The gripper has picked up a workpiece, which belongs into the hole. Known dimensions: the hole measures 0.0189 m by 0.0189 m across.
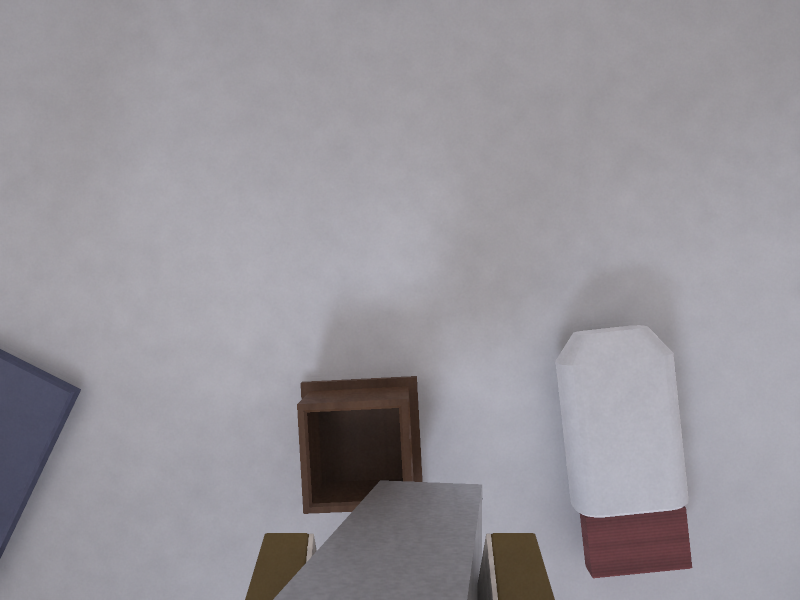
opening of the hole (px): (355, 456)
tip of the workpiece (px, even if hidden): (431, 532)
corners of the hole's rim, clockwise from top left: (306, 412), (398, 408), (403, 500), (311, 504)
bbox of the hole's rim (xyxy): [306, 408, 403, 504]
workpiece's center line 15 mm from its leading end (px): (421, 559)
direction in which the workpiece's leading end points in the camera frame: [0.15, 0.07, 0.99]
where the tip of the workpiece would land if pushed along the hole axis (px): (429, 503)

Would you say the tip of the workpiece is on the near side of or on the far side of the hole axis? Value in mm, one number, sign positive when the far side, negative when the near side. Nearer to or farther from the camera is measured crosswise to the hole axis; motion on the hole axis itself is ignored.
7.5

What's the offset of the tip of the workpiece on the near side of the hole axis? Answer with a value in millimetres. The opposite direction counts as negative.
-7.5

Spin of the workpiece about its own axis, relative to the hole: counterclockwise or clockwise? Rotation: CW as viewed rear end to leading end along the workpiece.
clockwise

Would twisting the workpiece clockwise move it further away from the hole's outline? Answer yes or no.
Yes

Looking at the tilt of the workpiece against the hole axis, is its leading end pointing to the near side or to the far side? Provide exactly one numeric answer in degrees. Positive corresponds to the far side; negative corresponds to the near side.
5

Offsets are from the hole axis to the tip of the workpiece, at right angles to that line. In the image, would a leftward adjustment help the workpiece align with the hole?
Yes

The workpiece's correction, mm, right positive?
-16.2 mm

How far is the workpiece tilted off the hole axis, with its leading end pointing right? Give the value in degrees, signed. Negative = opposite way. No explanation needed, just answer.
8

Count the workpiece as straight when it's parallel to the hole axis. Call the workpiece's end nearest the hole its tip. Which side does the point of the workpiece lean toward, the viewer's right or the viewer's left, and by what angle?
The viewer's right, 8°
